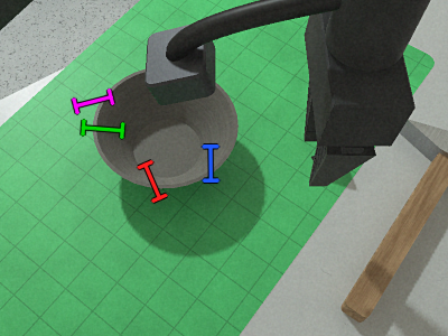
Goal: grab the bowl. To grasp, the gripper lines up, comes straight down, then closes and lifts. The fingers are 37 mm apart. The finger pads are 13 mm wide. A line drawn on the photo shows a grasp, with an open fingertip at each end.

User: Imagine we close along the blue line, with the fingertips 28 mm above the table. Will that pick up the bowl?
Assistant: No.
